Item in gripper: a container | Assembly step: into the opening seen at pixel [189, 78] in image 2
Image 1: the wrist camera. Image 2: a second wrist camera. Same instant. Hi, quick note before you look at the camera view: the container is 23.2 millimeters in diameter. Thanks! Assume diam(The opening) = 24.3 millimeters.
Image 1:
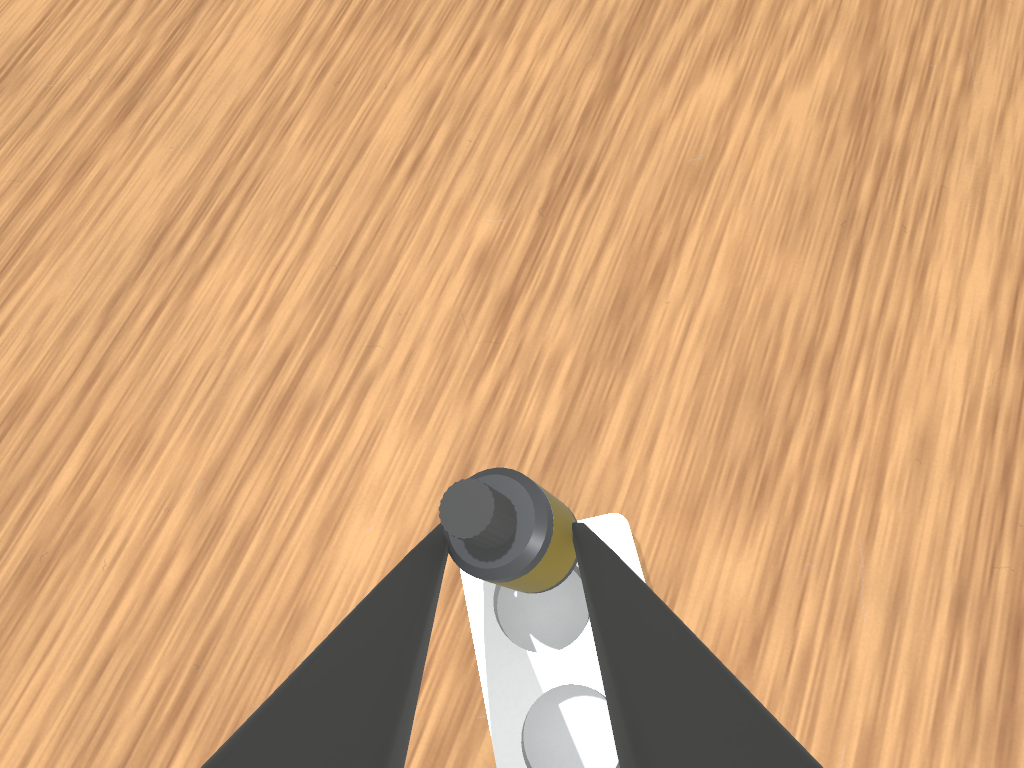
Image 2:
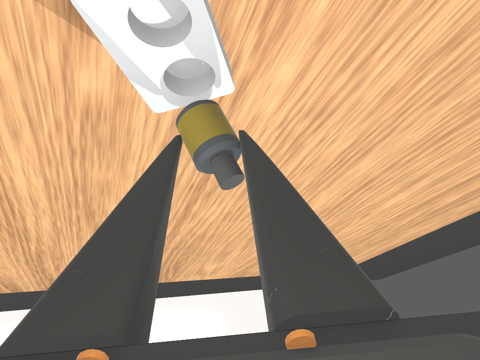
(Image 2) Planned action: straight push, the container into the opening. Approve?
Not yet. Swing the container's rear end 17 deg to the left, pivoting on its leading end. Move the container 2 mm to the left and 12 mm nearer to the camera. Then slide it straight in.
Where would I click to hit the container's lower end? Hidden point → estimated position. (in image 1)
[536, 544]
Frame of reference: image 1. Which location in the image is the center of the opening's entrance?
[542, 600]
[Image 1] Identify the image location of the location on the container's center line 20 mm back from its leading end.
[506, 528]
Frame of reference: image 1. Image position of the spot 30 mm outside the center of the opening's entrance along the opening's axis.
[539, 586]
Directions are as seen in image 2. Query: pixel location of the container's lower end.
[197, 114]
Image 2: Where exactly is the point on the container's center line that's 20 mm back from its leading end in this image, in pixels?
[213, 145]
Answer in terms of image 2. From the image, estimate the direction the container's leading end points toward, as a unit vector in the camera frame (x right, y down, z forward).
[-0.43, -0.80, 0.42]
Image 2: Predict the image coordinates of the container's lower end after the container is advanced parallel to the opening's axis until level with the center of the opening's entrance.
[194, 95]
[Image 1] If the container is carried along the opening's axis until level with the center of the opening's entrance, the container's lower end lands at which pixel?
[538, 552]
